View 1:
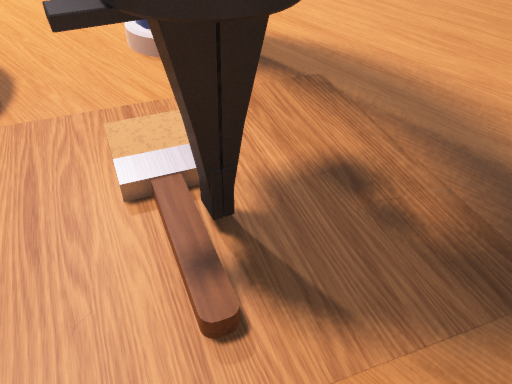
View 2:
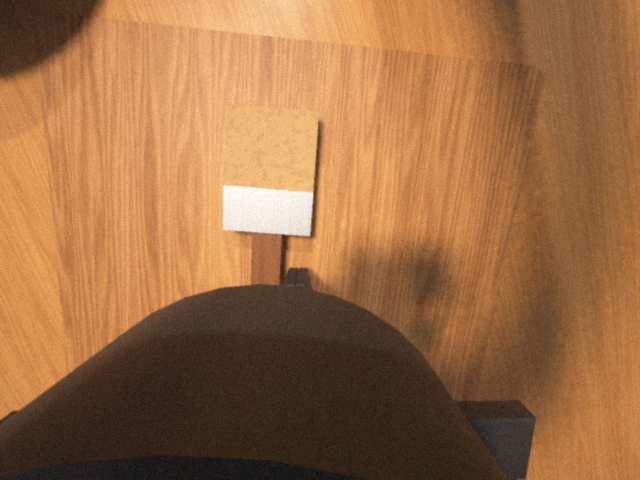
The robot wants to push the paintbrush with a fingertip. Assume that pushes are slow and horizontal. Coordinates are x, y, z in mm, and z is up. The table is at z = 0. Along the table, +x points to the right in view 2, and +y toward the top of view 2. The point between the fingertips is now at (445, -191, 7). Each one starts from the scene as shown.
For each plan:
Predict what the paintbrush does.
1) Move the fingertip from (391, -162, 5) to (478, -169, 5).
It slides, and turns counterclockwise by about 35° (seen from above).
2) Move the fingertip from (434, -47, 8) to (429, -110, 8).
It slides along with almost no turn.
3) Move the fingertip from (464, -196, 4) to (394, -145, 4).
It slides, and turns clockwise by about 30° (seen from above).
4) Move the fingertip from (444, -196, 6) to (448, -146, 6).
It slides, and turns counterclockwise by about 10° (seen from above).
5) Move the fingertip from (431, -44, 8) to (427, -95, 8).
It slides along with almost no turn.
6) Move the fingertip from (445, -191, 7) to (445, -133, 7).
It slides, and turns counterclockwise by about 15° (seen from above).
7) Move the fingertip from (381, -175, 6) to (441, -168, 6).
It slides, and turns counterclockwise by about 20° (seen from above).
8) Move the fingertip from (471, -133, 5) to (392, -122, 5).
It slides, and turns counterclockwise by about 35° (seen from above).
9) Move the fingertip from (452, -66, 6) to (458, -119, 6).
It slides, and turns clockwise by about 10° (seen from above).
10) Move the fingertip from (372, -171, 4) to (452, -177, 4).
It slides, and turns counterclockwise by about 30° (seen from above).
